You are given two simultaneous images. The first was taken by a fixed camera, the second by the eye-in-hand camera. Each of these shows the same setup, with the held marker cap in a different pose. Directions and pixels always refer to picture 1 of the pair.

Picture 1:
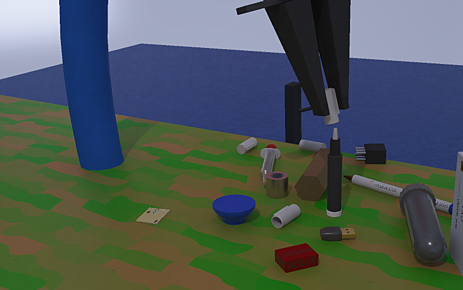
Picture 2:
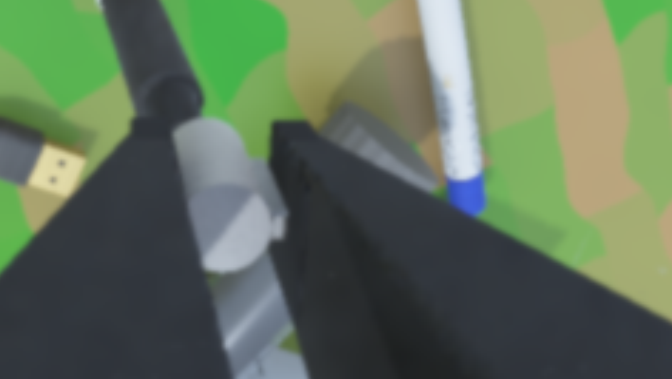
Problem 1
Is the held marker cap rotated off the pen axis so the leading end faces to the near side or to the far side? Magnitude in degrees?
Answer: 5 degrees to the near side

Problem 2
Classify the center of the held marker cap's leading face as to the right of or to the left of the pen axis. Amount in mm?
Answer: 3.0 mm left
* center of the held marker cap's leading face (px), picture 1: (332, 122)
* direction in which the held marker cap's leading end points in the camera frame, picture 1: [0.25, 0.94, 0.22]
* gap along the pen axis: 4.0 mm

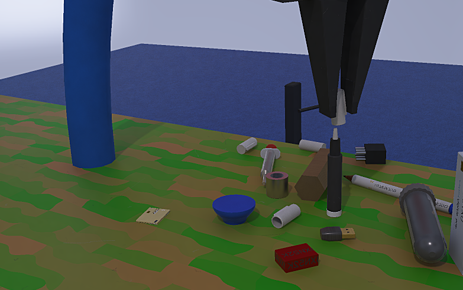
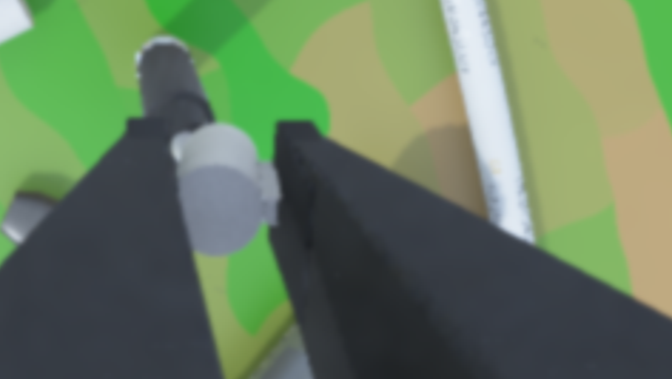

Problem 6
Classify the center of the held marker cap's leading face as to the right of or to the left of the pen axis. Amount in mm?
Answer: 3.0 mm right
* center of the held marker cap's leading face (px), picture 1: (338, 123)
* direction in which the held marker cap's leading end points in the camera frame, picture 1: [0.19, 0.92, 0.33]
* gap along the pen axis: 3.8 mm

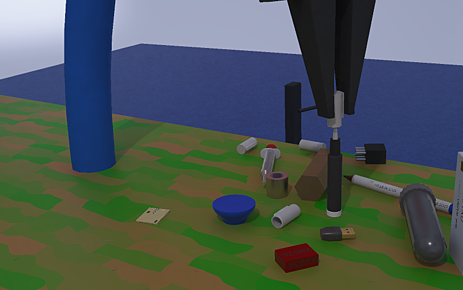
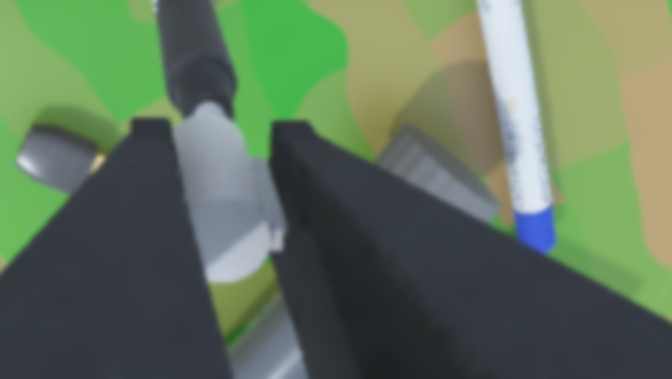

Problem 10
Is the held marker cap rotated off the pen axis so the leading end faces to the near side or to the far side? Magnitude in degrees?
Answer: 0 degrees

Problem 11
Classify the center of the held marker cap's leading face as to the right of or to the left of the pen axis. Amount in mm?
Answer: 1.0 mm left
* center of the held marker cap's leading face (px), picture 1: (334, 125)
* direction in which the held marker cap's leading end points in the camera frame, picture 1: [0.06, 0.93, 0.35]
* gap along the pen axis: 3.0 mm

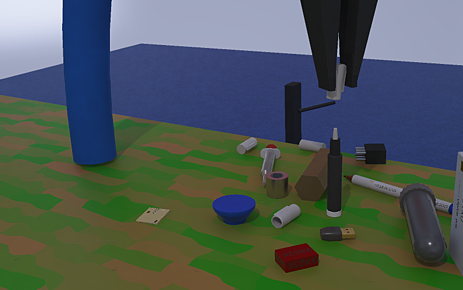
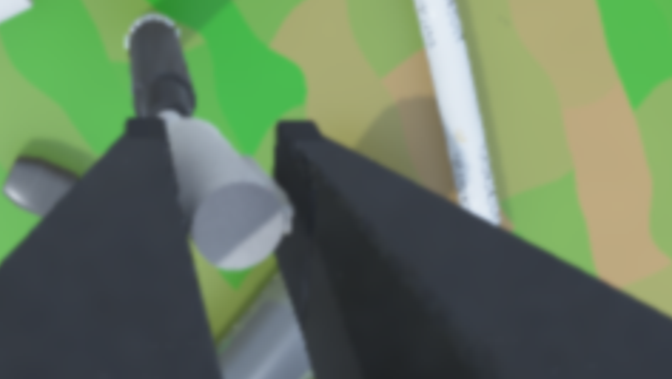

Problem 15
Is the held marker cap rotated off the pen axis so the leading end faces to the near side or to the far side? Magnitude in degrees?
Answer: 5 degrees to the near side

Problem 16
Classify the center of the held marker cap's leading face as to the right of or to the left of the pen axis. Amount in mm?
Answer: 2.4 mm left
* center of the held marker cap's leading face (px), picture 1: (333, 98)
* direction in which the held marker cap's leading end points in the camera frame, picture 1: [-0.07, 0.95, 0.29]
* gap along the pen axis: 27.3 mm

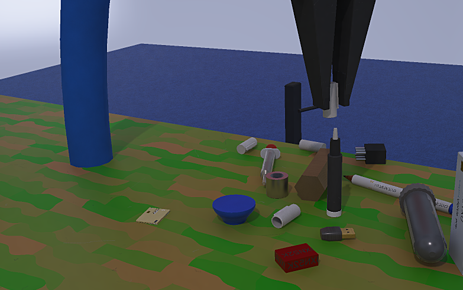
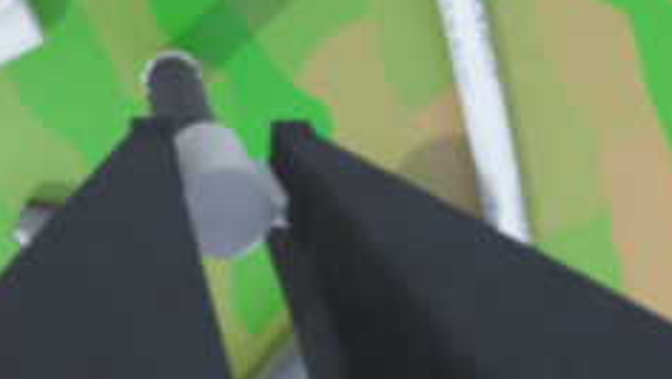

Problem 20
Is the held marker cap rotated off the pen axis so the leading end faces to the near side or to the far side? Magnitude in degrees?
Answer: 4 degrees to the near side

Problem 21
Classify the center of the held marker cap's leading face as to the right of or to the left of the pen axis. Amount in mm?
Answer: 5.3 mm left
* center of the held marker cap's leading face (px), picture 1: (329, 116)
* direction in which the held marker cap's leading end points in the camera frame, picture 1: [0.10, 0.95, 0.28]
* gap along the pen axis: 9.3 mm
